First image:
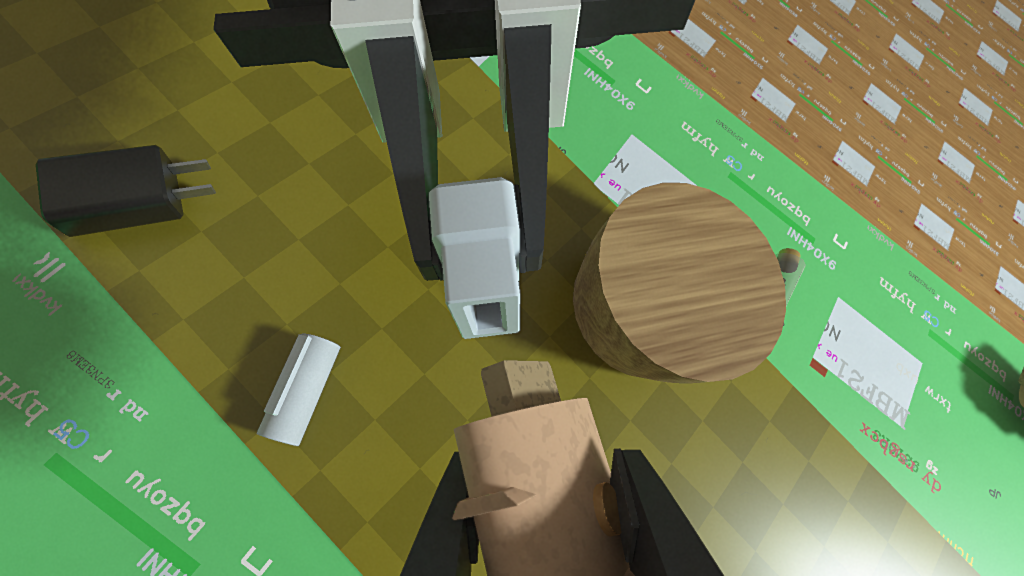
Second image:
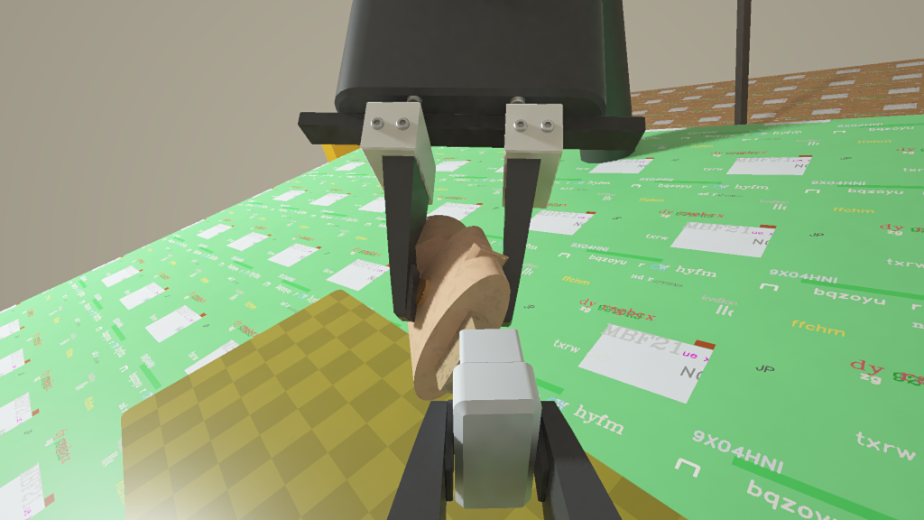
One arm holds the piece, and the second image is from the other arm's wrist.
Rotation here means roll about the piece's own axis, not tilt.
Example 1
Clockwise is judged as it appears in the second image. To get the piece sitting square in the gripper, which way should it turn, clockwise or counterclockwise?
counterclockwise
